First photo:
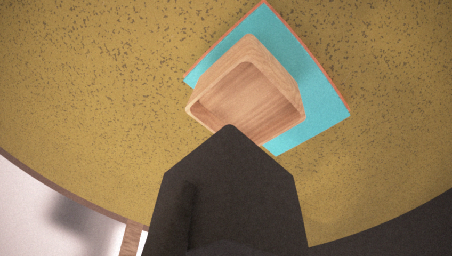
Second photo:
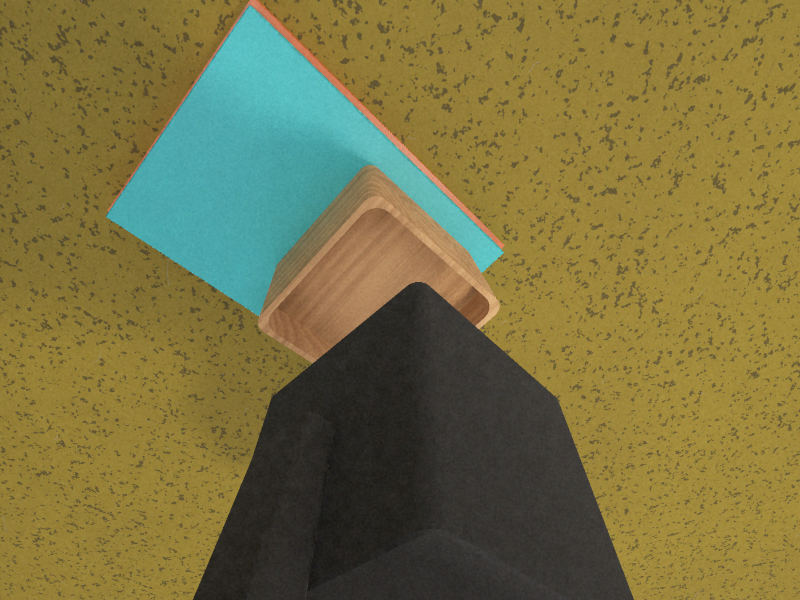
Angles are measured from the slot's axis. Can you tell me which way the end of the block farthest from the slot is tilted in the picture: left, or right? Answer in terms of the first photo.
Right
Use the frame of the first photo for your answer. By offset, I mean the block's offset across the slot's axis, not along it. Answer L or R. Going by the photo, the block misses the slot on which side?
L
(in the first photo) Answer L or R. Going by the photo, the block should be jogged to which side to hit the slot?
R
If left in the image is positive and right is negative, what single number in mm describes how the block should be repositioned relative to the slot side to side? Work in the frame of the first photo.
-3.7 mm
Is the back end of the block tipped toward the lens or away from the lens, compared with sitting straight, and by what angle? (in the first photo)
Toward the lens, 6°
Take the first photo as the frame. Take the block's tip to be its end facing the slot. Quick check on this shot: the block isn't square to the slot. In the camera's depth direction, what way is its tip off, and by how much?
Away from the camera, 6°
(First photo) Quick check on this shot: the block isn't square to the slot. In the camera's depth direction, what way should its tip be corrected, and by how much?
Toward the camera, 6°
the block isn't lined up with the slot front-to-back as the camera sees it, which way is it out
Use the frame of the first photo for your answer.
back, away from the camera
